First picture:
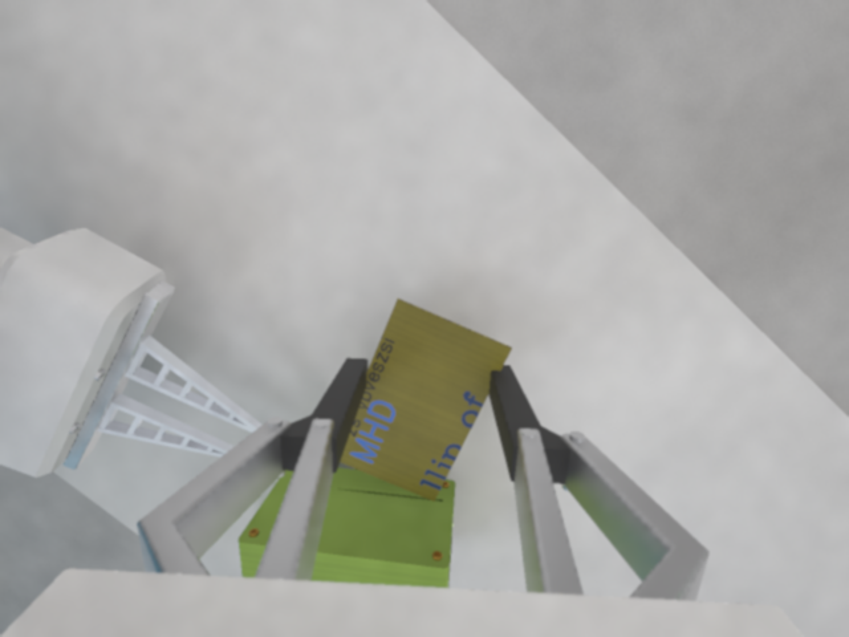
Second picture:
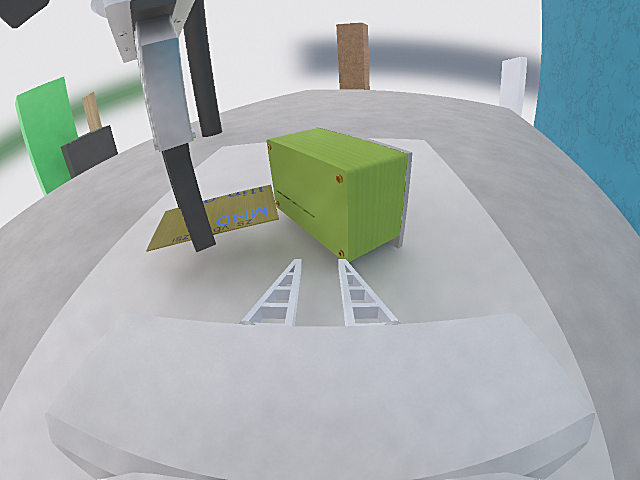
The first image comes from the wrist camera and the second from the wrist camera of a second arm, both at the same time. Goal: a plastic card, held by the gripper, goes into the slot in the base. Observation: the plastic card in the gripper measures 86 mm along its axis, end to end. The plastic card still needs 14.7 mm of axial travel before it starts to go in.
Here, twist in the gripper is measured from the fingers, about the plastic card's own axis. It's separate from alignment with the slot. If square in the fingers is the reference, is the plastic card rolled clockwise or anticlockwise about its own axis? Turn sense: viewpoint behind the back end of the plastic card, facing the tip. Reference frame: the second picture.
Clockwise
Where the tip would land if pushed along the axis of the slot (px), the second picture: (293, 192)
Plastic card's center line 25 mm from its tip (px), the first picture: (402, 437)
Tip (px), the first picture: (382, 479)
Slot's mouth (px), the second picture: (293, 202)

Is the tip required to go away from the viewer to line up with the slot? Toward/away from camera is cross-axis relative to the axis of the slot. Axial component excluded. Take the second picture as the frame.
Yes

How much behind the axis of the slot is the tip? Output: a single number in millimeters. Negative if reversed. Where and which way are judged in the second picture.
-6
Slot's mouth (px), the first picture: (389, 494)

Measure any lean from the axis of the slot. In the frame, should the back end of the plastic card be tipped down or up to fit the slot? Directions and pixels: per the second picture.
down

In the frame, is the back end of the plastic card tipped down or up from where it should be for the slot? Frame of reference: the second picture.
up
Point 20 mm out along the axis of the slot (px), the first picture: (390, 460)
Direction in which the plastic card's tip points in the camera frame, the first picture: [-0.39, 0.88, 0.26]

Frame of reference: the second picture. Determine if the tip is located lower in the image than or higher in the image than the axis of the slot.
Higher

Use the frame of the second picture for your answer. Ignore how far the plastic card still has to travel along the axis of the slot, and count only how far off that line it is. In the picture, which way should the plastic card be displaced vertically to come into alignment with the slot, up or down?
Down
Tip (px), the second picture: (274, 199)

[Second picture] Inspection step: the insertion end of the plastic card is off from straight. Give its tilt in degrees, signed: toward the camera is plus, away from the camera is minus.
19°
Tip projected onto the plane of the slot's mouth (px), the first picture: (382, 505)
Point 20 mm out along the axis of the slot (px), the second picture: (268, 211)
